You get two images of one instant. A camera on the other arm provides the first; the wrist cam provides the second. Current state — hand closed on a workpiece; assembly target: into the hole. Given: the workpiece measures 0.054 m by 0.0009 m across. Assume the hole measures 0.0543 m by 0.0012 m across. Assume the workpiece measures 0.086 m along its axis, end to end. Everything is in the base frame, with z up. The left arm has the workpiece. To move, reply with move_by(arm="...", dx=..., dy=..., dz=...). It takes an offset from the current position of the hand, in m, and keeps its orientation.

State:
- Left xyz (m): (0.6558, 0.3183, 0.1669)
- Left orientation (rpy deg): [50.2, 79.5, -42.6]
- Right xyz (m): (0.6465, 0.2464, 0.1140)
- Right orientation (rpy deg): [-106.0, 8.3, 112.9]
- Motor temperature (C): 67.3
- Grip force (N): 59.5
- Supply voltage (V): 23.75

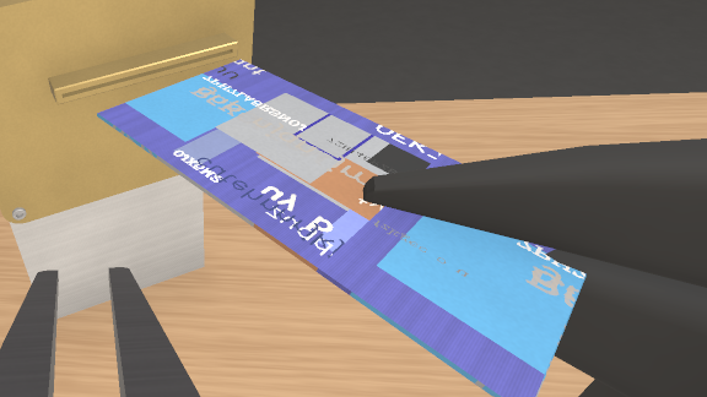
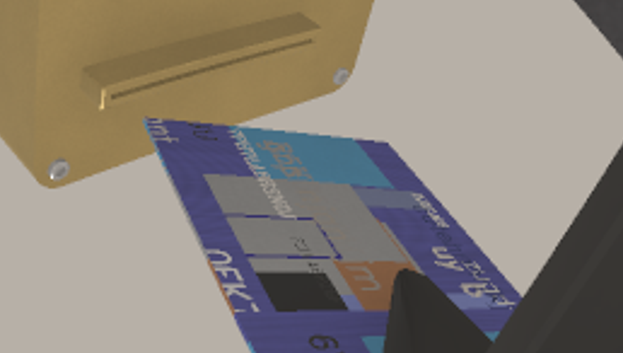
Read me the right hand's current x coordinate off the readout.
0.6465

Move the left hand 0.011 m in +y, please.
move_by(arm="left", dx=0.0000, dy=0.0110, dz=0.0000)
